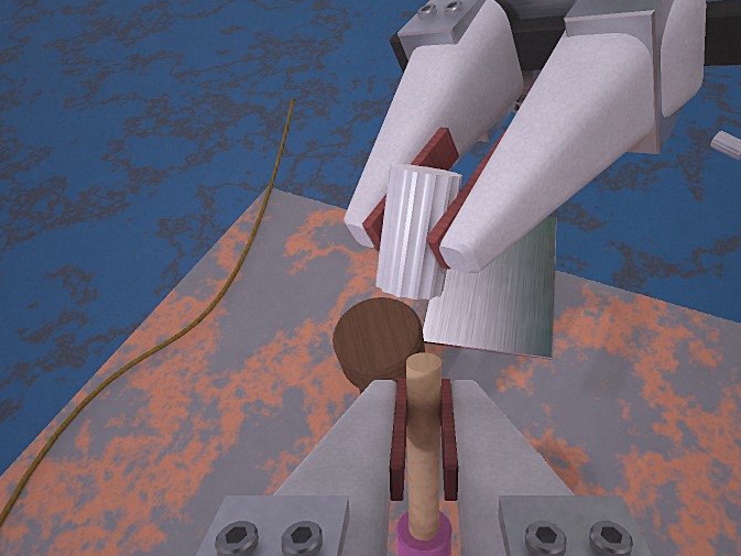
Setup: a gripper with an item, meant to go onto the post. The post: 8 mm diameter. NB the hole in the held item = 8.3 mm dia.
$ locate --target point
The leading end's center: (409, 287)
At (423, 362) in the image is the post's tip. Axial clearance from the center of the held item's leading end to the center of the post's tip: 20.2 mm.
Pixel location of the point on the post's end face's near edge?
(424, 372)
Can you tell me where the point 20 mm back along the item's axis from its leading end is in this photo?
(423, 189)
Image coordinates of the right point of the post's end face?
(441, 361)
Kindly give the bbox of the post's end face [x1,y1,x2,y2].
[406, 352, 441, 371]
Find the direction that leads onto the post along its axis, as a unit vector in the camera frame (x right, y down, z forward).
[0.00, 0.93, 0.37]
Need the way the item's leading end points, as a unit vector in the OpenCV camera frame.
[-0.15, 0.95, 0.29]
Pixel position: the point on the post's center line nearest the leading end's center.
(423, 280)
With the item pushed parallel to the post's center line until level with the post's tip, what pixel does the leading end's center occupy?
(410, 371)
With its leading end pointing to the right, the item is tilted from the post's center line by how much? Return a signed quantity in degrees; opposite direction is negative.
-8.4
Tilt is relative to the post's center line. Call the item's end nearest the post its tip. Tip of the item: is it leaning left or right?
Left.
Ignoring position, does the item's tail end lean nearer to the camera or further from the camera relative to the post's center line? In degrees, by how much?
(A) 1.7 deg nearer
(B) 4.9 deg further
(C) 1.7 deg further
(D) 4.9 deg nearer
B
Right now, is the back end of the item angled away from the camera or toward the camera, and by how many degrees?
Away from the camera, 4.9 degrees
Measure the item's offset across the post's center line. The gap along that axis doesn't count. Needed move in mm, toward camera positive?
-3.6 mm
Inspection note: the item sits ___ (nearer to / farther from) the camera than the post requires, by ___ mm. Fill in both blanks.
Nearer to, 3.6 mm
